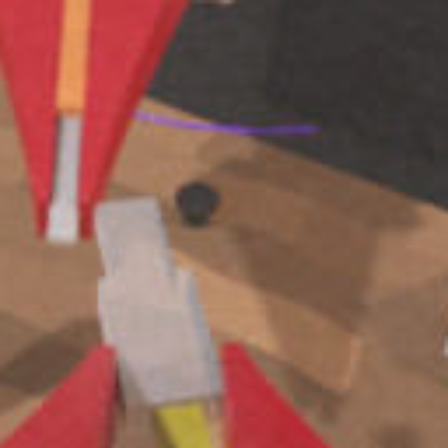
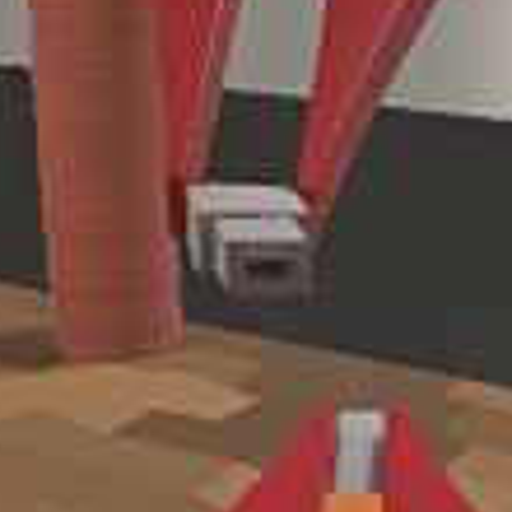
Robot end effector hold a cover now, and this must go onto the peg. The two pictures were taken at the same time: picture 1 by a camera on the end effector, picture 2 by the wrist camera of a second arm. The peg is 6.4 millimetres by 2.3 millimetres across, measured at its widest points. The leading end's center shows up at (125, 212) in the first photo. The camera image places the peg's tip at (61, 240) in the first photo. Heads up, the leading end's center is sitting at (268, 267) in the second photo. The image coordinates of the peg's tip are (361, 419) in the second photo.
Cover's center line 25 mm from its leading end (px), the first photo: (149, 311)
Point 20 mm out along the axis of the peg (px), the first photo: (56, 312)
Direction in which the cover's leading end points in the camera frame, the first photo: [-0.21, -0.82, 0.53]
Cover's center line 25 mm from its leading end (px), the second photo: (250, 236)
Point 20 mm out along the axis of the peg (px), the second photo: (364, 377)
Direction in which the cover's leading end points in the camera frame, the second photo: [0.18, 0.30, -0.93]
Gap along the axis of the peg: 9.0 mm
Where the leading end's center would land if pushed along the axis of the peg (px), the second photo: (262, 282)
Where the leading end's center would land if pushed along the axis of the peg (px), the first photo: (126, 180)
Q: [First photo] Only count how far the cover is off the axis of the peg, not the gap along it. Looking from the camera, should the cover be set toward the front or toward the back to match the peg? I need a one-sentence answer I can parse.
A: It should be set toward the back.
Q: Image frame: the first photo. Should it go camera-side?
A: No.
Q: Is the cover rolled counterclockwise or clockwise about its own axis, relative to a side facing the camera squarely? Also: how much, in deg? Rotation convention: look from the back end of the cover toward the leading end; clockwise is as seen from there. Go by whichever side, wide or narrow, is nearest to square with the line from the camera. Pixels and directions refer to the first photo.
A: 11° clockwise
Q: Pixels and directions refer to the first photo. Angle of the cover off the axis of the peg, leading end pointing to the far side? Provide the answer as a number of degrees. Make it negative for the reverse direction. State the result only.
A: -1
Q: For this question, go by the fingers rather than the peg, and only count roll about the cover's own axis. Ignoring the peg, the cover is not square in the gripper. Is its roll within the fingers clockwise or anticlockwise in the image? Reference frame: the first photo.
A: Clockwise
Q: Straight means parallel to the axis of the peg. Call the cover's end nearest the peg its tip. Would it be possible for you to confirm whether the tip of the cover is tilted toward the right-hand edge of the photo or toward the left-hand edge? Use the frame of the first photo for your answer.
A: It is tilted toward the left-hand edge.
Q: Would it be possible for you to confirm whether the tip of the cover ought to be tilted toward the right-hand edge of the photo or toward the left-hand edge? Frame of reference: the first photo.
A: It ought to be tilted toward the right-hand edge.
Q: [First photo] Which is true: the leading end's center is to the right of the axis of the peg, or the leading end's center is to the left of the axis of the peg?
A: Right
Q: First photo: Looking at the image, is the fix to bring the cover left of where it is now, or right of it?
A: The fix is to bring it left.
